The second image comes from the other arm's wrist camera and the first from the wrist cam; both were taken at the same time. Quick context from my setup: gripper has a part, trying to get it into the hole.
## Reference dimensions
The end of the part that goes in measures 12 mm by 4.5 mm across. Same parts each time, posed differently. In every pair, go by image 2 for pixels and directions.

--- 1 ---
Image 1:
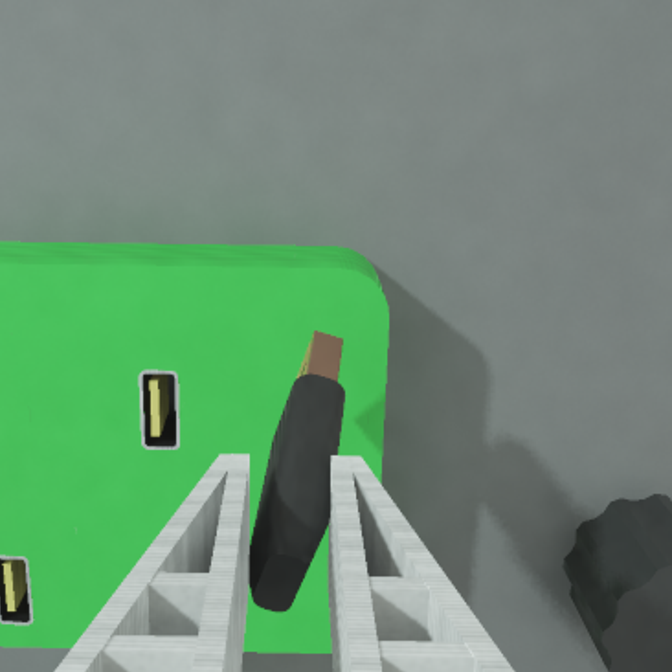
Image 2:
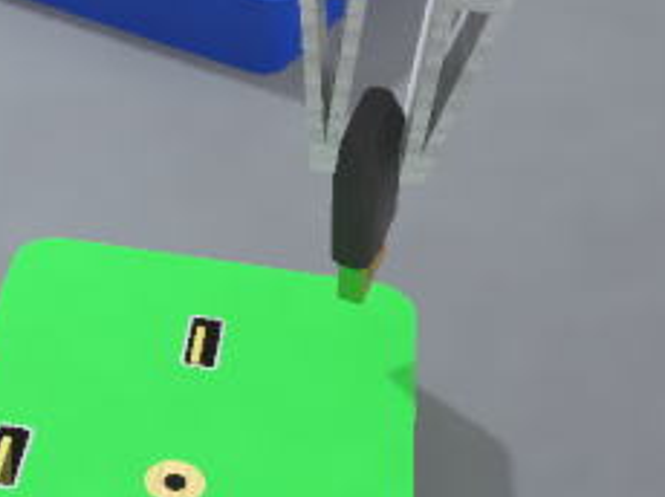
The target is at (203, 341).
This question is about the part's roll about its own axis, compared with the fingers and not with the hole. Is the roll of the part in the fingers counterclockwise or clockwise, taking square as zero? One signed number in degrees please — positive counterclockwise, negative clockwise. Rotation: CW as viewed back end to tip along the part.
-15

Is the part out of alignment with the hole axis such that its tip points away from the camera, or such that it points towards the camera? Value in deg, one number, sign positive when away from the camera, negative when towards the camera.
18

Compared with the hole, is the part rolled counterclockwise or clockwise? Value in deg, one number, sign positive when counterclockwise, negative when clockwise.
-16
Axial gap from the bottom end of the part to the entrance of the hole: 10.2 mm

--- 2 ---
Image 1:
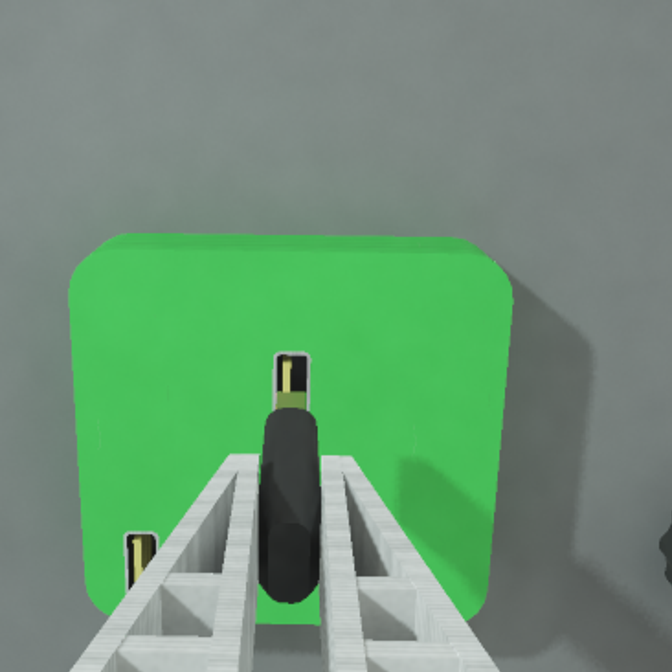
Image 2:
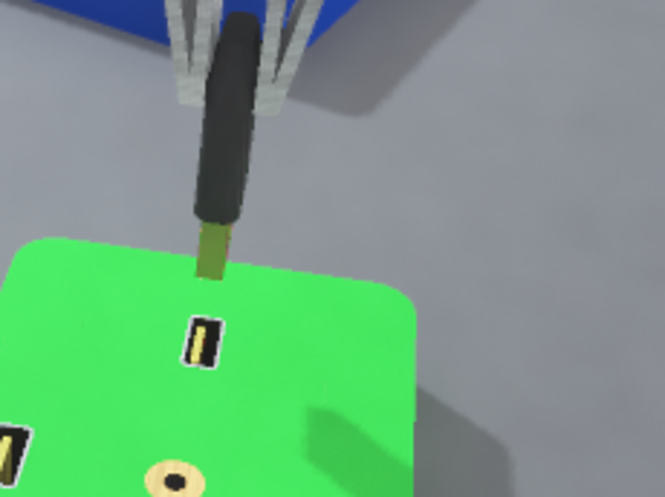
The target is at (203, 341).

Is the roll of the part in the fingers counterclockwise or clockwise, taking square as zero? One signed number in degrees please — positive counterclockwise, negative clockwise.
0

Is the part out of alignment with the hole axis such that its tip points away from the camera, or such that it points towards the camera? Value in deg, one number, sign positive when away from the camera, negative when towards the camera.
0

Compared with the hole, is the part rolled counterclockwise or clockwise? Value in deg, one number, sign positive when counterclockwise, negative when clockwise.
0
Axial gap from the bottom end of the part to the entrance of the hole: 18.0 mm

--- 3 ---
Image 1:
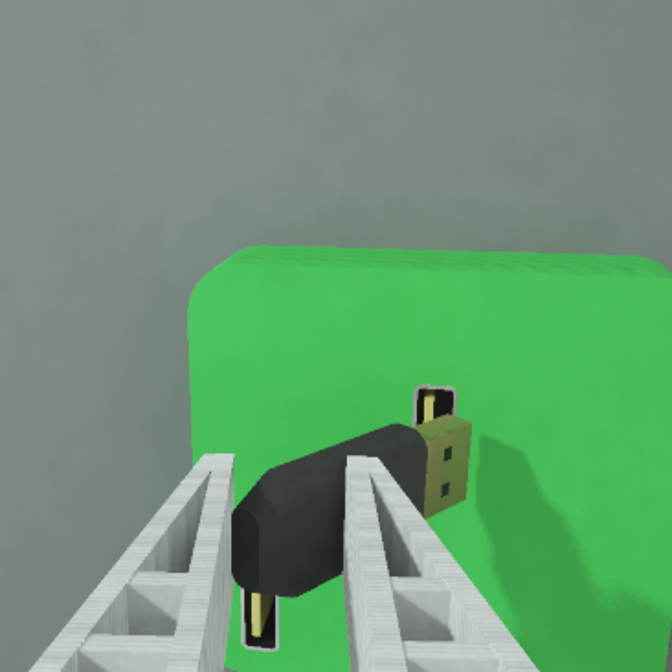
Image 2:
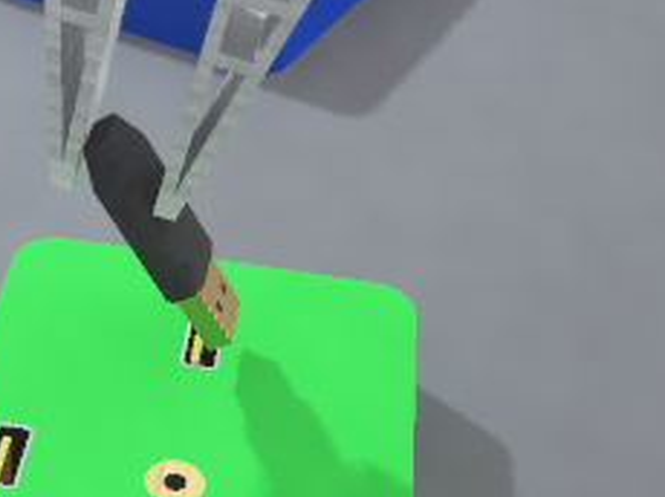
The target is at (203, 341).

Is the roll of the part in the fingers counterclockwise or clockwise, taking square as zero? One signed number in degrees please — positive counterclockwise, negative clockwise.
0

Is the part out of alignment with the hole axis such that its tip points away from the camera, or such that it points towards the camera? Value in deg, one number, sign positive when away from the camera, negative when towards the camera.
-3

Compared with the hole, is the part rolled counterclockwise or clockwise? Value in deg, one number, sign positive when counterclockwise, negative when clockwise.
-1
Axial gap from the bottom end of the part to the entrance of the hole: 5.6 mm

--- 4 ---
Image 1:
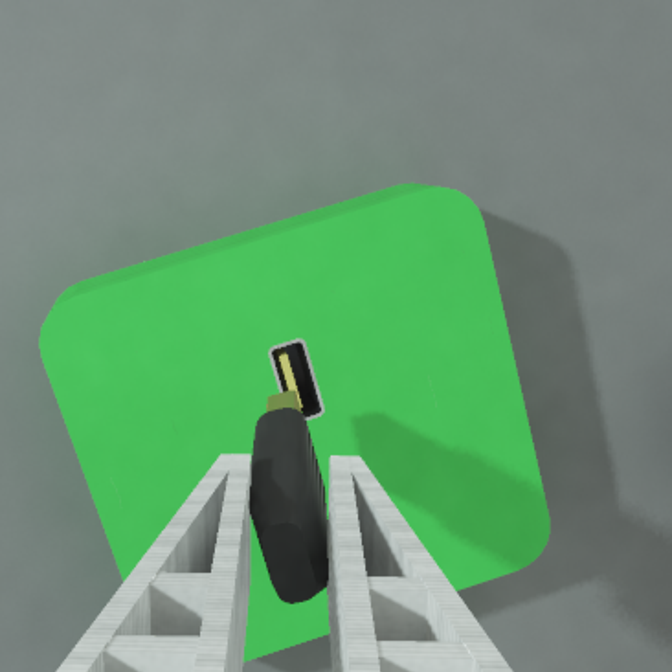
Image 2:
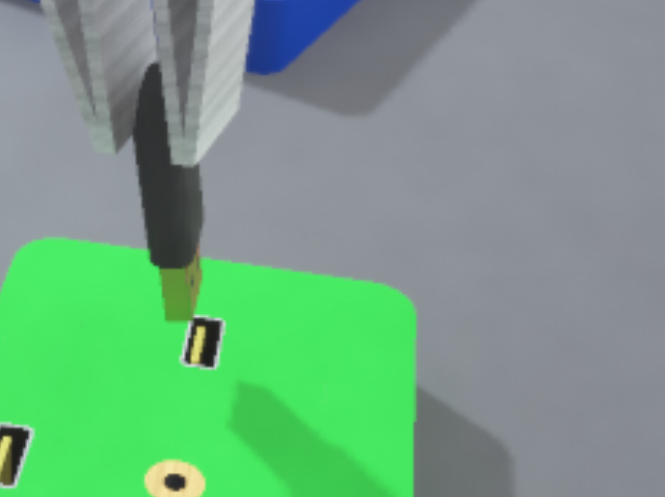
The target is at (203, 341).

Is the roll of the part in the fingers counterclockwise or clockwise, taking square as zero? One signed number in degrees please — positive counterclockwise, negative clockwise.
16

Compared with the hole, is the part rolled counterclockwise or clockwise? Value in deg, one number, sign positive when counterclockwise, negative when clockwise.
-1
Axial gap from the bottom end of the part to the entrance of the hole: 11.3 mm

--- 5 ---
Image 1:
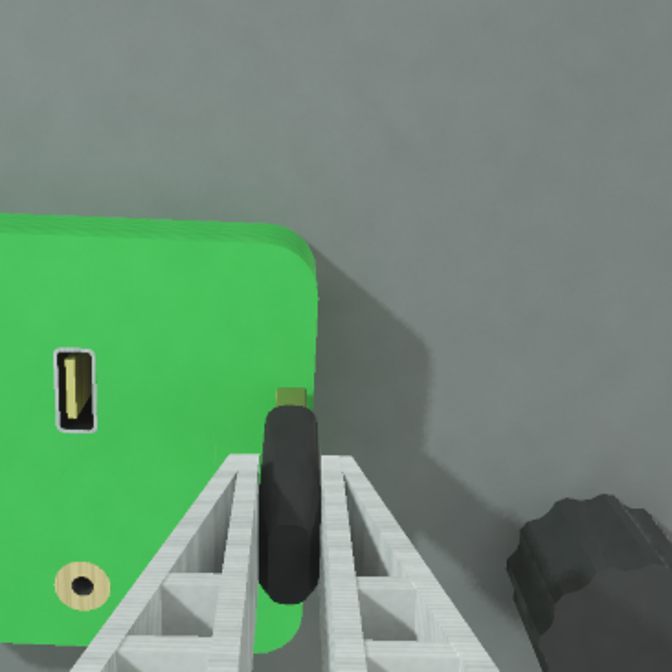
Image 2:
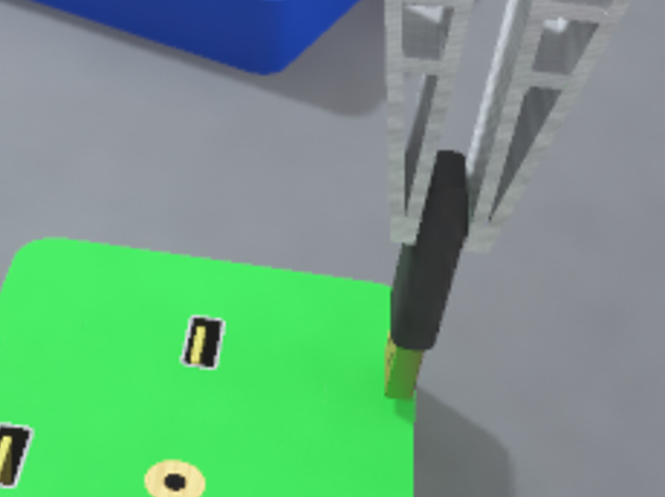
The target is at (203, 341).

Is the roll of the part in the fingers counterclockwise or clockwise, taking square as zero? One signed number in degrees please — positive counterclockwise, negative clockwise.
0

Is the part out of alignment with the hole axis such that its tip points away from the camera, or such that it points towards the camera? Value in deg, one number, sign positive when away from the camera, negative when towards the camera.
0

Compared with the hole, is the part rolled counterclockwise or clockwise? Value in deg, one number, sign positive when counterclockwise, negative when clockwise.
1
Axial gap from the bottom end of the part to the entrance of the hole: 1.6 mm
